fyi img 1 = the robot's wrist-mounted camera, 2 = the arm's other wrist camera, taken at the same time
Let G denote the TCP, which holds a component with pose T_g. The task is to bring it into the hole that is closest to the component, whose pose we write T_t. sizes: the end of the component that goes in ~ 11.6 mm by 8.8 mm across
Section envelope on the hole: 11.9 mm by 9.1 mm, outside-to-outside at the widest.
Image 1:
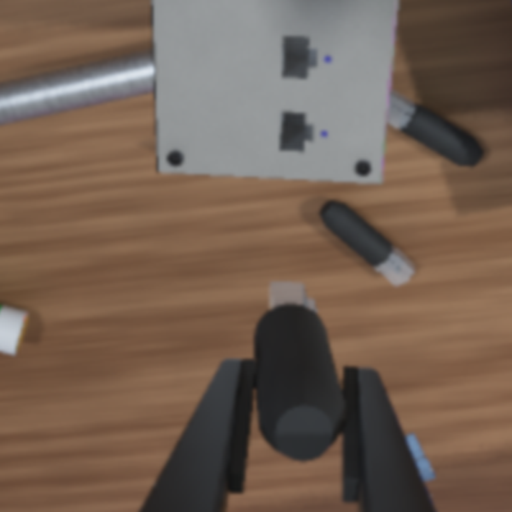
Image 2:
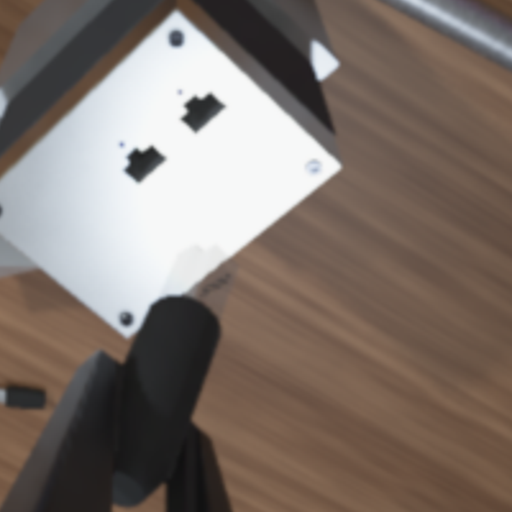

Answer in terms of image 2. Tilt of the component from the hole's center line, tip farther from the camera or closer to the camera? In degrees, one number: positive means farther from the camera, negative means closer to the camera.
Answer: -8

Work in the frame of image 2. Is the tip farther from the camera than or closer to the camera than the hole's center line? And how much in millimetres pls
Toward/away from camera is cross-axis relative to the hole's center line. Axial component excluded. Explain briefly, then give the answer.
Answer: Image 2: tip at (206, 266), hole at (203, 112)
Image 1: tip at (285, 309), hole at (292, 131)
Let g be the gap along the axis, d the offset away from image 2's camera, and s the offset to the right in image 2
s ≈ -0.4 mm
In image 2 it looks 29.3 mm out along the axis: 0.42 g + 0.91 d = 29.3
In image 1 it looks 35.5 mm out along the axis: 0.47 g - 0.56 d + 0.68 s = 35.5
Solving: g = 73.9 mm, d = -1.9 mm
Answer: Closer, 1.9 mm

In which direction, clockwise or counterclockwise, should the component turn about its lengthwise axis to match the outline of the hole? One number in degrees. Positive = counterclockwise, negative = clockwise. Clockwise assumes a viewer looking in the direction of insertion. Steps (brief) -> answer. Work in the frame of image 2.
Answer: Across its tip, its midline runs from (190, 250) to (222, 281)
Matched to the hole, that would run from (190, 251) to (222, 281)
So it's rolled about 0°
Answer: 0

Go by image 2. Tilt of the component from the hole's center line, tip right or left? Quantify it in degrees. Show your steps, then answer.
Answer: Tip at (206, 266)
50 mm back along its center line: (119, 482)
If it were straight, that would be at (212, 461)
The difference has a component of 95.7 px left
At about 6.73 px/mm, that's 95.7 / 6.73 = 14.2 mm
Its tail end leans asin(14.2 / 50) = 16° that way, so its tip points right
Answer: Right, 16°
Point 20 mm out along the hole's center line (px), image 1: (289, 169)
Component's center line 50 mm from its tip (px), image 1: (303, 430)
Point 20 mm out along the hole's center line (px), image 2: (204, 148)
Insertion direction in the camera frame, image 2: [0.08, -0.44, 0.90]
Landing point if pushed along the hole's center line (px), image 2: (201, 105)
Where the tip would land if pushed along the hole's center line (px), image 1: (299, 136)

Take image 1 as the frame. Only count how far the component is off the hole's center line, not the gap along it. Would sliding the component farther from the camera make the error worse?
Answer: Yes
